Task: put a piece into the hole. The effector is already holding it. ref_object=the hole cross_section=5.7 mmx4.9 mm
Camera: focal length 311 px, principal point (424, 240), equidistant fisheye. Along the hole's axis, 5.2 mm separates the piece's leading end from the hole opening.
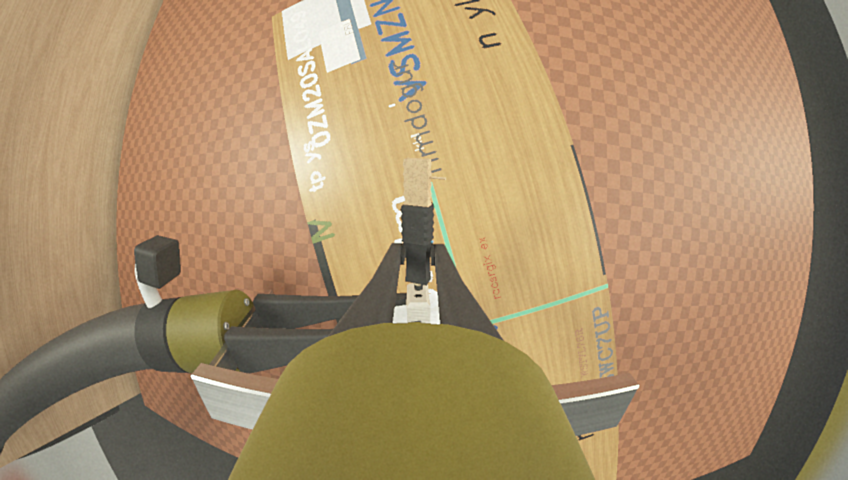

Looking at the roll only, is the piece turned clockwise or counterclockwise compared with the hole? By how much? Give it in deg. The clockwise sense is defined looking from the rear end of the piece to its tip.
Unclear from this view: somewhere between 35° clockwise and 15° counterclockwise. A closer look or another angle would help.
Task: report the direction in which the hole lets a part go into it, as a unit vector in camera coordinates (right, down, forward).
[0.01, 0.96, 0.29]
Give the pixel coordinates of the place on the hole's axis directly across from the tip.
(418, 287)
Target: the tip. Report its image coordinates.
(418, 288)
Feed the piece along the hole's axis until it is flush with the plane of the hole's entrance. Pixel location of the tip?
(418, 296)
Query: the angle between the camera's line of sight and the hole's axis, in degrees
63°
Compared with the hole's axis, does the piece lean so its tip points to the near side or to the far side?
Far side
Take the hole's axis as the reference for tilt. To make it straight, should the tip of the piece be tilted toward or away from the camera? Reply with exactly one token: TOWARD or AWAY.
TOWARD
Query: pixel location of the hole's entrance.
(418, 295)
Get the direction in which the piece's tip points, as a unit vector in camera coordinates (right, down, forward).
[0.00, 0.92, 0.40]
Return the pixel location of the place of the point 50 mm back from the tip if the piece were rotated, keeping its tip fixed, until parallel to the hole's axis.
(417, 203)
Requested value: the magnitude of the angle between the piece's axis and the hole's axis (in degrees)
6°
